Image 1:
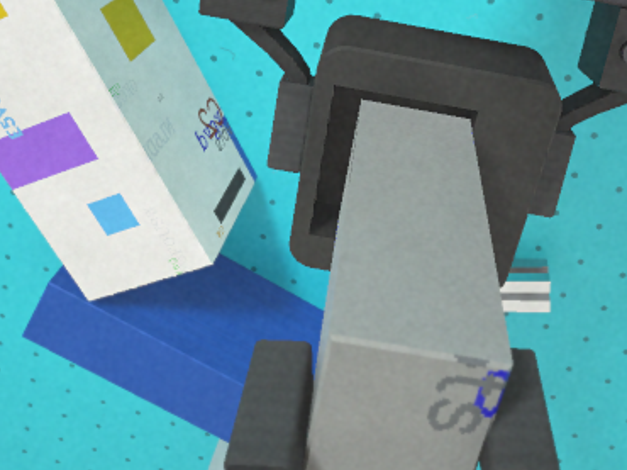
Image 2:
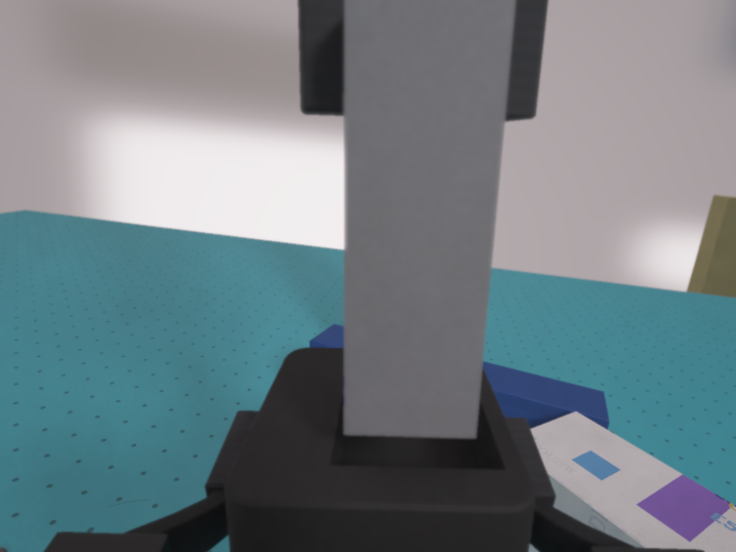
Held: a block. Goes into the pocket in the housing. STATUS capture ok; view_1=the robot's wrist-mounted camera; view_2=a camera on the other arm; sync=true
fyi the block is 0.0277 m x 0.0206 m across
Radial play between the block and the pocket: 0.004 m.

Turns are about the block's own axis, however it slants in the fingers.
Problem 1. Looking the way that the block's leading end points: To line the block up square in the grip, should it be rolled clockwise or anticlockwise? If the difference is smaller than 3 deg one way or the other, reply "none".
Anticlockwise
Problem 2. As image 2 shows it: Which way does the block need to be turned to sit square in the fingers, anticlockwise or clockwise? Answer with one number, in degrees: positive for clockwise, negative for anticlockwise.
-9.9
